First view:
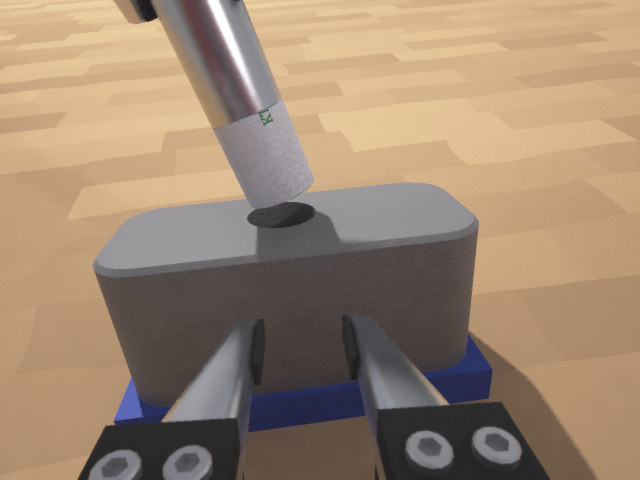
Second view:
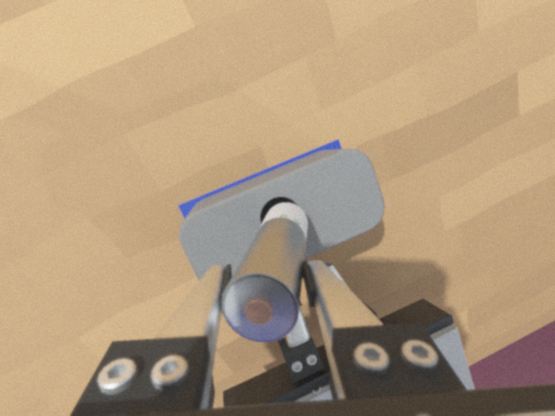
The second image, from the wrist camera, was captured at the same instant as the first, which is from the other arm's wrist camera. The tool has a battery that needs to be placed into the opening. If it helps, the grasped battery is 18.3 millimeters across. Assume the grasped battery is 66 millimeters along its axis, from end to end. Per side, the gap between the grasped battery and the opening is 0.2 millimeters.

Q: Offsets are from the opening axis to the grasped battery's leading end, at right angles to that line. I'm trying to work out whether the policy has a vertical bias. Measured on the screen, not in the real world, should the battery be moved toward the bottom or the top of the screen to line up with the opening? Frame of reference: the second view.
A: Top
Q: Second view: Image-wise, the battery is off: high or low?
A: Low
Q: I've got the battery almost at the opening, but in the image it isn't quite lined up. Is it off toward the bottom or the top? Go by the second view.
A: bottom
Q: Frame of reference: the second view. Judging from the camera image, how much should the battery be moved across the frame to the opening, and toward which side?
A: 1 mm toward the left
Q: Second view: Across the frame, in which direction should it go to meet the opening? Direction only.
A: left
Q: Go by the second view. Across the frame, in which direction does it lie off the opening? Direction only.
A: right
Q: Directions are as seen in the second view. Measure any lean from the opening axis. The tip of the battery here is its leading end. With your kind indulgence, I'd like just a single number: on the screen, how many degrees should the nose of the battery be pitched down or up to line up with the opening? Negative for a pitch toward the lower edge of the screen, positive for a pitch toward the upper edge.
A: -5°
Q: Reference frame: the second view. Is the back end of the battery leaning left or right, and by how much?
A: Left, 16°
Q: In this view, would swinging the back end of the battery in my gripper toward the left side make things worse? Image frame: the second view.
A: Yes
